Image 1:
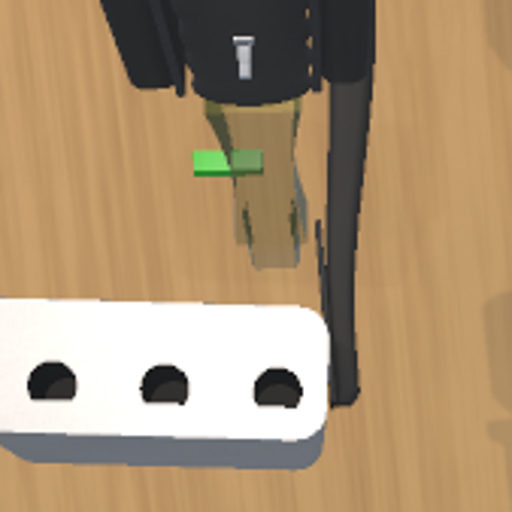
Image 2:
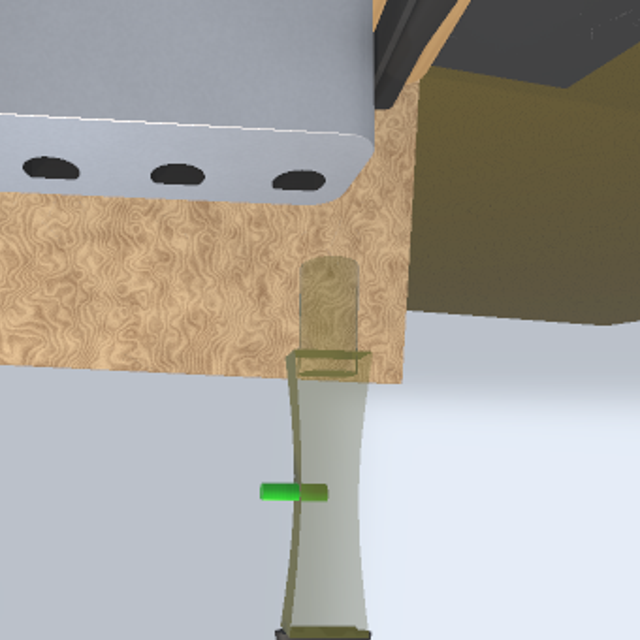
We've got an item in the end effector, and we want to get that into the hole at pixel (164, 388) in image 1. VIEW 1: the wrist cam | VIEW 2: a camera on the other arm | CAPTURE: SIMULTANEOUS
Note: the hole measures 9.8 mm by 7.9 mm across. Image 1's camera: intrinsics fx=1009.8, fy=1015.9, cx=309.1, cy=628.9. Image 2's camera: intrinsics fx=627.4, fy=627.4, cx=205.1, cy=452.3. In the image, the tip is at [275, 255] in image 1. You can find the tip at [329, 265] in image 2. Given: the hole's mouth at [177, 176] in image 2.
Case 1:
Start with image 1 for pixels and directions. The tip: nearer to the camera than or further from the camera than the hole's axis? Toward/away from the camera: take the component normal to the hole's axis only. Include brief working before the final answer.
Image 1: tip at [275, 255], hole at [164, 388]
Image 2: tip at [329, 265], hole at [177, 176]
Let g be the gap along the axis, d the offset away from image 1's camera, and s the offset to the right in image 1
s ≈ 26.3 mm
In image 1 it looks 10.7 mm out along the axis: 0.27 g + 0.94 d - 0.23 s = 10.7
In image 2 it looks 12.0 mm out along the axis: 0.9 g - 0.42 d - 0.1 s = 12.0
Solving: g = 21.7 mm, d = 11.6 mm
So: further

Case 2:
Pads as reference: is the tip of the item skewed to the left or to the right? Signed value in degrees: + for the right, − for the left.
-1

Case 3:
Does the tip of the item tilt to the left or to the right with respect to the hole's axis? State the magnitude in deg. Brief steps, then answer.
Tip at [275, 255]
50 mm back along its center line: [255, 106]
If it were straight, that would be at [265, 104]
The difference has a component of 10.2 px to the left
At about 7.93 px/mm, that's 10.2 / 7.93 = 1.3 mm
Its rear end leans asin(1.3 / 50) = 1° that way, so its tip points to the right
So: right, 1°
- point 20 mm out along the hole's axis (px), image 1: [149, 360]
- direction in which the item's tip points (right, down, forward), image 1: [0.02, 0.00, 1.00]
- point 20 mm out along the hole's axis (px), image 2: [178, 287]
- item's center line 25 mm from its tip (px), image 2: [326, 429]
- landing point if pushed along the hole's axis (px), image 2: [327, 126]
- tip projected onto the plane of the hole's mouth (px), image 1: [278, 296]

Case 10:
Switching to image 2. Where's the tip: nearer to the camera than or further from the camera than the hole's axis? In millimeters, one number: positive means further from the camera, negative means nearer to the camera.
-14.5

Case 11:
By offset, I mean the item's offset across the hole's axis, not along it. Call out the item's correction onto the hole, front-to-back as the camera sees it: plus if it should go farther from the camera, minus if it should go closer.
+14.5 mm
